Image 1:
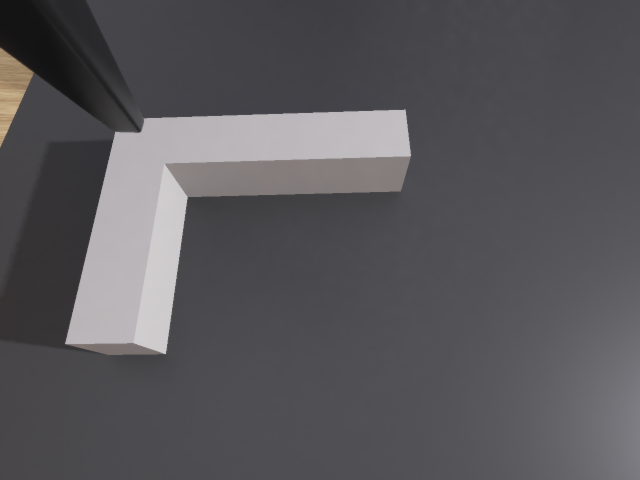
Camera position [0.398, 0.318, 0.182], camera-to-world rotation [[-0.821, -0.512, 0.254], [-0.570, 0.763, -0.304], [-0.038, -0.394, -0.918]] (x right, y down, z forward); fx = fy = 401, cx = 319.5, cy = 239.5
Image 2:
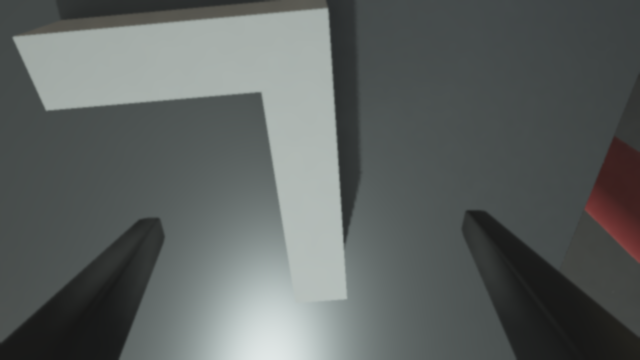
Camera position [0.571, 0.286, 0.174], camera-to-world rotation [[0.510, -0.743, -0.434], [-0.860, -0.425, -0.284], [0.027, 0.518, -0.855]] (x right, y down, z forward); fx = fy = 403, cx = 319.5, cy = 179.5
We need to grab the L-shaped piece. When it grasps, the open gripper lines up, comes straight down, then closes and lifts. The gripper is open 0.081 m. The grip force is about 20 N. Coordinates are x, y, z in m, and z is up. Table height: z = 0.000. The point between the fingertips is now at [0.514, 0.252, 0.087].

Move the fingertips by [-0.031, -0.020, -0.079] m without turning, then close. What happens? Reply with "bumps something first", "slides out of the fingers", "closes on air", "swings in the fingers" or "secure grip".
secure grip

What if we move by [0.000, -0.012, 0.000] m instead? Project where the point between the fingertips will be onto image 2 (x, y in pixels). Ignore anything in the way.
[352, 241]

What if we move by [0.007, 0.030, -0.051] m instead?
[247, 87]
